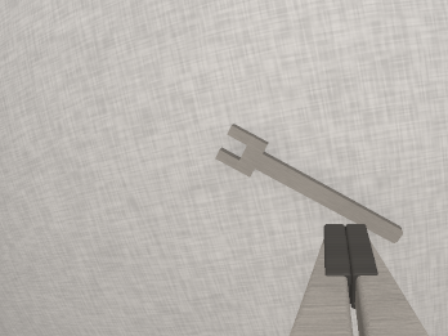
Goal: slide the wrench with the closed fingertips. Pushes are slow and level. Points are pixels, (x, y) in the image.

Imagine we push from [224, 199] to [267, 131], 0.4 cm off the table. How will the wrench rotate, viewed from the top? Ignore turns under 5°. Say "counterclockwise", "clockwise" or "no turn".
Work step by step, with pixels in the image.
In the image, it goes mostly up.
The center of mass is at [307, 185].
The push's line passes left of the center of mass.
Pushing up, left of the center of mass, turns it clockwise.
Answer: clockwise
